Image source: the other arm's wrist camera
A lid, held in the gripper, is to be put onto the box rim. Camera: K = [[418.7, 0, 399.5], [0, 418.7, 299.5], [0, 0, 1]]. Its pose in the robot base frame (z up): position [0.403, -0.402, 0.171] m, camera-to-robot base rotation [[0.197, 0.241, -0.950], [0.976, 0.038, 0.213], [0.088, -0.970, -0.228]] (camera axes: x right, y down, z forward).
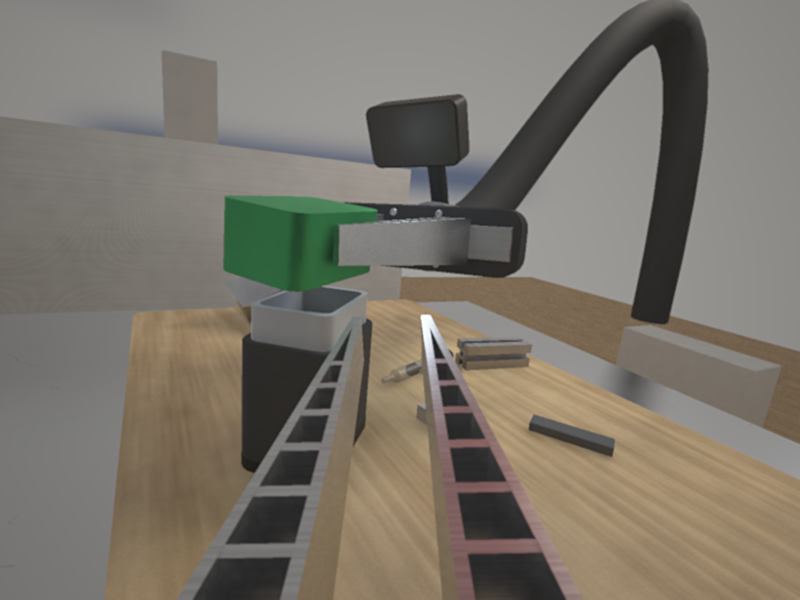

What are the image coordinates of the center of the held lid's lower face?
(302, 270)
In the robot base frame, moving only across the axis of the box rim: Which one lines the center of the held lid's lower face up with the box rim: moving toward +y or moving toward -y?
+y
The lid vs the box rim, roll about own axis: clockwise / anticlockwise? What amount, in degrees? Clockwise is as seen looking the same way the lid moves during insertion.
clockwise, 13.7 degrees
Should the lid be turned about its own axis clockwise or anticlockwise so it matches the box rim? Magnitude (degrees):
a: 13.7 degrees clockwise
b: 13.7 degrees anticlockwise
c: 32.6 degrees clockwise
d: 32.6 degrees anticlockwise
b
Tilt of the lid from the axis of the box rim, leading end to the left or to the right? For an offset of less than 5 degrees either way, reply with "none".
none
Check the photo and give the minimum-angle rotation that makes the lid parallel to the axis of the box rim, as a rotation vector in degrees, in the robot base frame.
[2, -5, 0]
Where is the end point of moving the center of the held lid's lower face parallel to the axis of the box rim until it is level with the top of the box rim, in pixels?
(301, 301)
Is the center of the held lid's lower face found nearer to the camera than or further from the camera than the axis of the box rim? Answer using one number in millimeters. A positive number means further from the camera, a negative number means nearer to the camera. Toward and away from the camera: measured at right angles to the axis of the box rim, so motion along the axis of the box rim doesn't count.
-8
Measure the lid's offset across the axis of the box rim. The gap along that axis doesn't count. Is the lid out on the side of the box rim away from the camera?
No
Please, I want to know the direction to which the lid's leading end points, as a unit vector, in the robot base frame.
[-0.08, -0.04, -1.00]
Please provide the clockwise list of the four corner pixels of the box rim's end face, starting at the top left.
(245, 304), (303, 282), (370, 291), (331, 317)
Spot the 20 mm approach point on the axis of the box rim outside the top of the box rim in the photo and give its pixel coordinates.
(317, 256)
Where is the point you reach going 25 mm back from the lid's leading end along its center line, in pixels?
(307, 214)
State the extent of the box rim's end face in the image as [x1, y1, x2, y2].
[245, 282, 370, 317]
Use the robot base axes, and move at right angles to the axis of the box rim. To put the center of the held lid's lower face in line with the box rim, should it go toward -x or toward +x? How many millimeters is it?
-x, 8 mm
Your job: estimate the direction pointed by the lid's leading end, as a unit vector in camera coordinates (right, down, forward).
[-0.15, 0.94, 0.30]
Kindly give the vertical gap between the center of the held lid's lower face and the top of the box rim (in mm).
14 mm
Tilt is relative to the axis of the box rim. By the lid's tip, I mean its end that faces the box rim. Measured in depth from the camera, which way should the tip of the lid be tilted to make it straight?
Toward the camera
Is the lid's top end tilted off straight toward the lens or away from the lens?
Toward the lens, 4.7 degrees.
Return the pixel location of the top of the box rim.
(315, 297)
